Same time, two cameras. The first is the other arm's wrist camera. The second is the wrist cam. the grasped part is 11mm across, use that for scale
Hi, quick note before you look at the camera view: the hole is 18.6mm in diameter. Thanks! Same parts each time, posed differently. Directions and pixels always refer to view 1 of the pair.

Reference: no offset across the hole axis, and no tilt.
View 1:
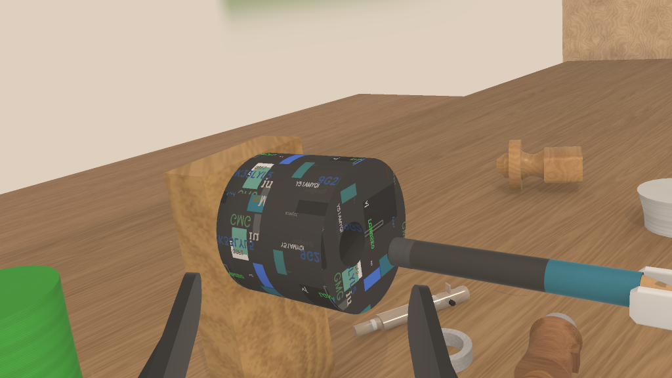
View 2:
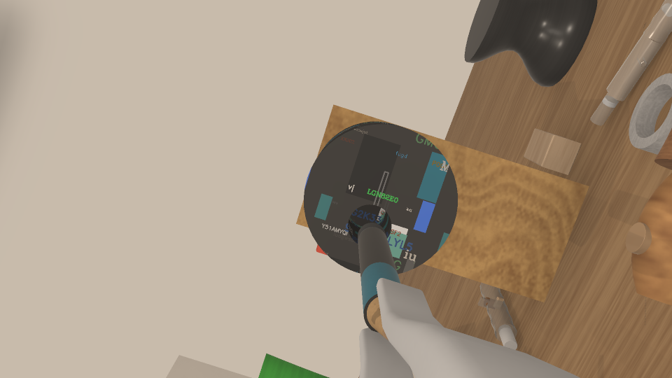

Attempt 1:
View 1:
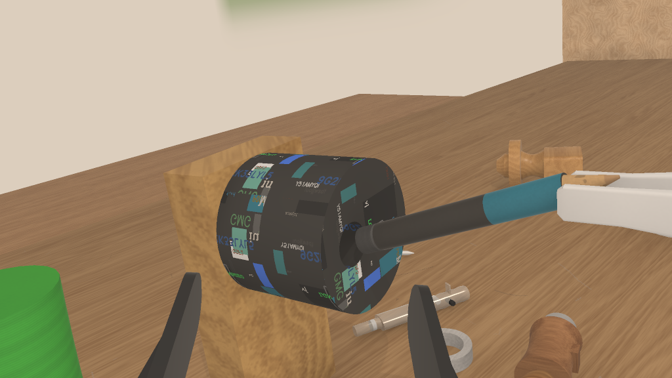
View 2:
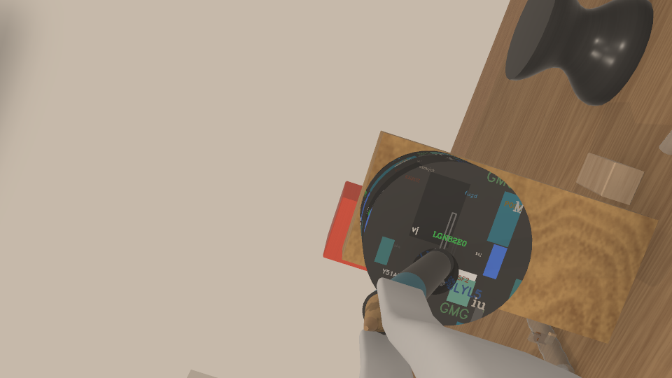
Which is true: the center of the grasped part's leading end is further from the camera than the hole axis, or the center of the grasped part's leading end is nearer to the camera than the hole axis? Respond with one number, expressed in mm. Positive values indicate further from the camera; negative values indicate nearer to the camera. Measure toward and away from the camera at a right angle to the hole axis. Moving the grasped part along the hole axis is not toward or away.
4.0
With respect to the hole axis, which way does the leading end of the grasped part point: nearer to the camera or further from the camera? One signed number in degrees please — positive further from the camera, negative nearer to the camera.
9
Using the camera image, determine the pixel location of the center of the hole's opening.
(352, 244)
